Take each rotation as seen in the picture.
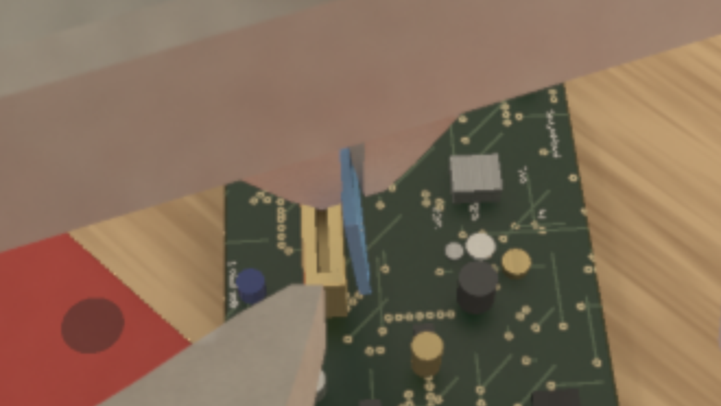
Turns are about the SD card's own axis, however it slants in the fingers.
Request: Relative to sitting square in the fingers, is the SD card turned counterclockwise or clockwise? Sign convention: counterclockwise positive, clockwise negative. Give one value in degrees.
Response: -11.5

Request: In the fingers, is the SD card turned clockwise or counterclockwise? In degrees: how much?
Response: clockwise, 11.5 deg
